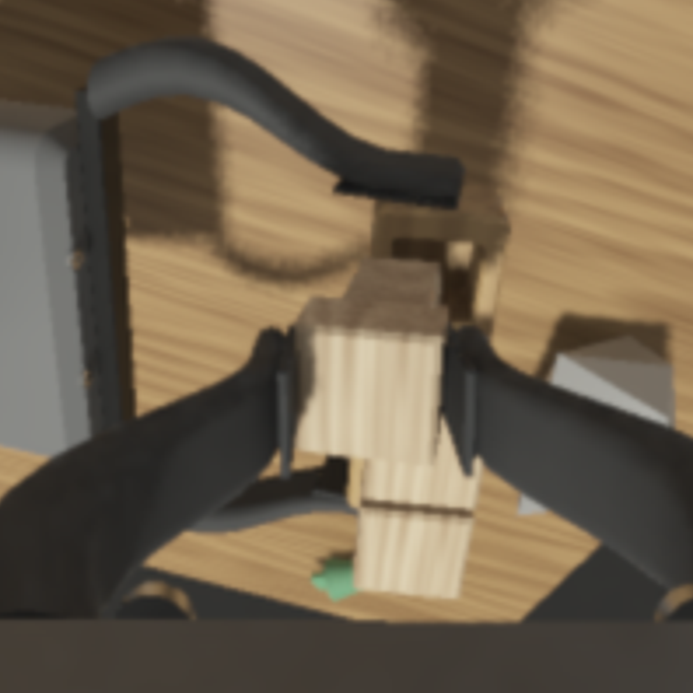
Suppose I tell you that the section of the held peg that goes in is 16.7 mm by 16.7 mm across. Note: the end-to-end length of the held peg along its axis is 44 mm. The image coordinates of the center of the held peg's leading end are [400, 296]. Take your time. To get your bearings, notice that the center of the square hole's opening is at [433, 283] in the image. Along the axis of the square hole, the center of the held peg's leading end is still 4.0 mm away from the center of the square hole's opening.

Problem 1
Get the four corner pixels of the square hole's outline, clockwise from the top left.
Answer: [393, 238], [484, 246], [472, 325], [385, 318]

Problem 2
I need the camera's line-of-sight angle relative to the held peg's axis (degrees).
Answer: 23

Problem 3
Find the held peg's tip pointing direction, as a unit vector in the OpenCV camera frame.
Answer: [0.23, -0.35, 0.91]

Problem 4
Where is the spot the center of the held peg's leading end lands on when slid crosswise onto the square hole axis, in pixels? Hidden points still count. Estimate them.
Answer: [434, 291]

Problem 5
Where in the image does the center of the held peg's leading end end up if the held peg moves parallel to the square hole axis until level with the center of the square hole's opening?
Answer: [399, 287]

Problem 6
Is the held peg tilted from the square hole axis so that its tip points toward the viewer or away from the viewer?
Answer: Away

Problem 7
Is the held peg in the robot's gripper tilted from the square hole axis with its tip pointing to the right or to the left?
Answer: Right

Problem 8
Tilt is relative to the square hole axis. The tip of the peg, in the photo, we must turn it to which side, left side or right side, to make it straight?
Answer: left

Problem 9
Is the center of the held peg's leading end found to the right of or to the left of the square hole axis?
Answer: Left
